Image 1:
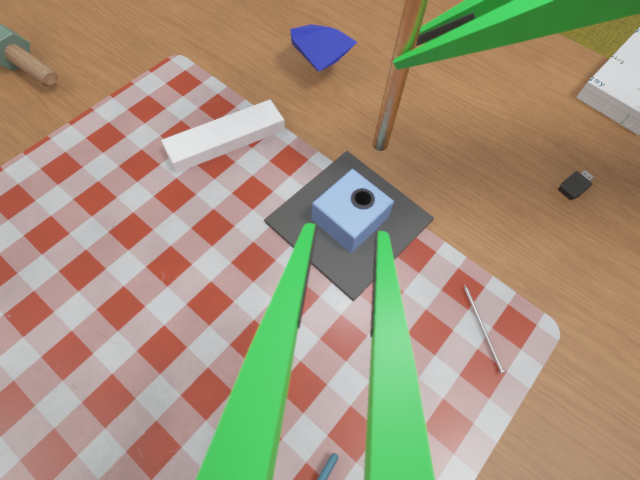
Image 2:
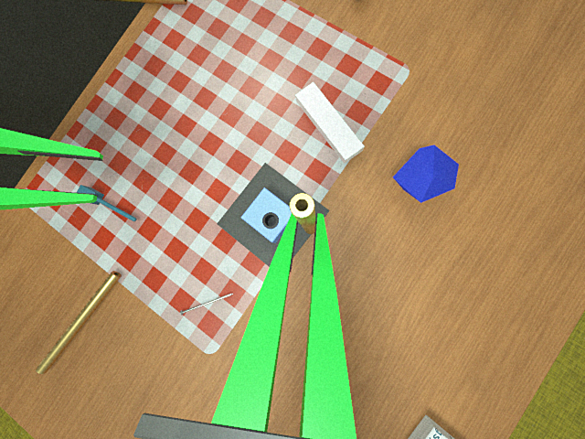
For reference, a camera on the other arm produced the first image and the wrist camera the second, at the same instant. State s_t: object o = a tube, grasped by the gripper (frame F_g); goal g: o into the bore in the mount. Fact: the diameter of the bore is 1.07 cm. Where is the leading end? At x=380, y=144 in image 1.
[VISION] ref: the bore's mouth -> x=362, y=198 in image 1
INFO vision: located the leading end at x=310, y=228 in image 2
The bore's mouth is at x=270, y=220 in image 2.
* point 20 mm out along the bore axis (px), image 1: x=367, y=179
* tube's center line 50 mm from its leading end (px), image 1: x=395, y=85
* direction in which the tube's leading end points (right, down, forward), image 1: [-0.05, 0.46, 0.89]
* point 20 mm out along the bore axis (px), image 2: x=266, y=217
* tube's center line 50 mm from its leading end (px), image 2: x=308, y=222
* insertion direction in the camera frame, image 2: [0.10, 0.11, 0.99]
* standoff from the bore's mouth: 8.8 mm
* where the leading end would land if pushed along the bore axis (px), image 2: x=310, y=229
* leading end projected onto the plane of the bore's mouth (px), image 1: x=378, y=153
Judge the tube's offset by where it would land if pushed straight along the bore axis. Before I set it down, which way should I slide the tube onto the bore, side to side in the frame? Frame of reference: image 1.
Left
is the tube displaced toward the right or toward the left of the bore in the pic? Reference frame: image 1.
toward the right
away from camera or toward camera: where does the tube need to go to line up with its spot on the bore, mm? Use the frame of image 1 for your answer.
toward camera, 37.1 mm
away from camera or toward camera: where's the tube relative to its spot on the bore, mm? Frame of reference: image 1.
away from camera, 37.1 mm
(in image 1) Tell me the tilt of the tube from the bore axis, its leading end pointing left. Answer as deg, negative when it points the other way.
0
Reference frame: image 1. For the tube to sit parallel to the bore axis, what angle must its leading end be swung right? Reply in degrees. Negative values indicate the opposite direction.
0
